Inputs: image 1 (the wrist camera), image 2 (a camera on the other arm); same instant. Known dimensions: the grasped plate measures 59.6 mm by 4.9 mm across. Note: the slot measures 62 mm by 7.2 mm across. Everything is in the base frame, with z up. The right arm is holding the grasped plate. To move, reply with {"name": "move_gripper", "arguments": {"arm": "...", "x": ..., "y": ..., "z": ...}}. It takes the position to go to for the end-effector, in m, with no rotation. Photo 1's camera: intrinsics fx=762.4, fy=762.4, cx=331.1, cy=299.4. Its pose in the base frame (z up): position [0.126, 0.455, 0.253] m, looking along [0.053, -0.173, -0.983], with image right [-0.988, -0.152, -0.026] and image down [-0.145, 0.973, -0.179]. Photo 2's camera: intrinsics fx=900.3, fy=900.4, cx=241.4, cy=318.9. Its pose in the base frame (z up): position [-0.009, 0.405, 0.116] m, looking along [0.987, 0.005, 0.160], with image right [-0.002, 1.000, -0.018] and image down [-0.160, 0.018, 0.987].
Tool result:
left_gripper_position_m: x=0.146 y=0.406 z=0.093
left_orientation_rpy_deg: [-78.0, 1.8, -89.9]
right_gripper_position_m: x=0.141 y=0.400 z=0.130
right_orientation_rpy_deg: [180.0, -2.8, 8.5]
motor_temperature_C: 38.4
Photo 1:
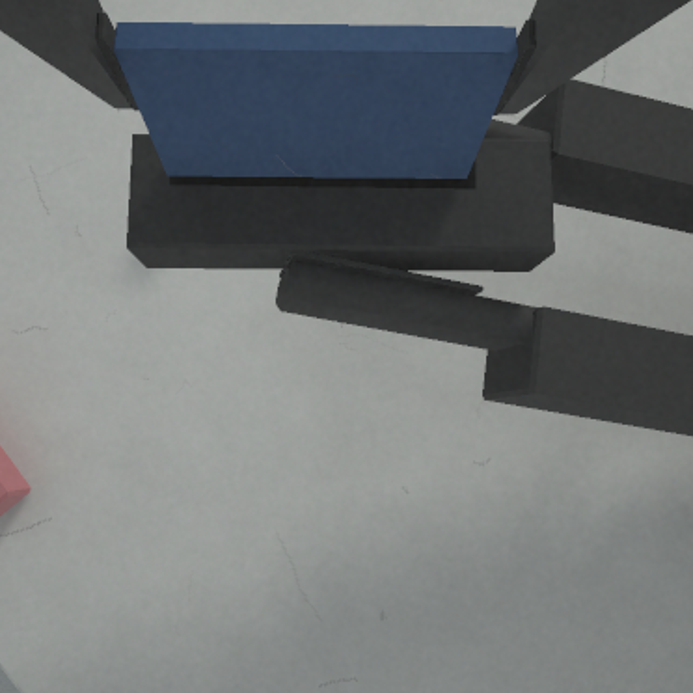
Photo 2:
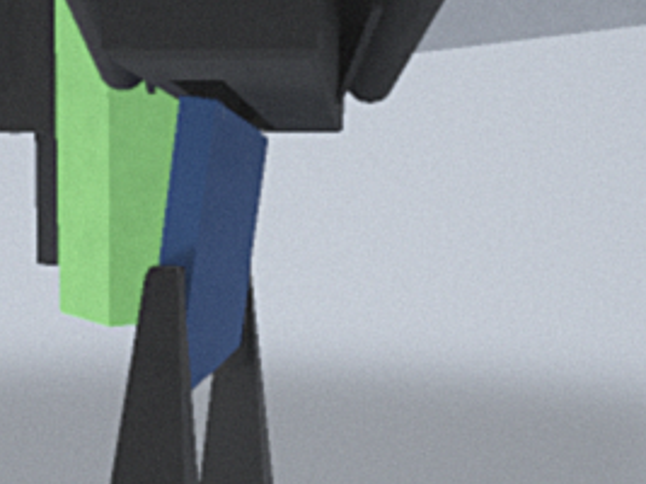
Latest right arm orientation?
[180.0, -2.8, 8.5]
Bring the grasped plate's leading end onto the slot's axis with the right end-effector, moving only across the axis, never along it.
{"name": "move_gripper", "arguments": {"arm": "right", "x": 0.140, "y": 0.400, "z": 0.130}}
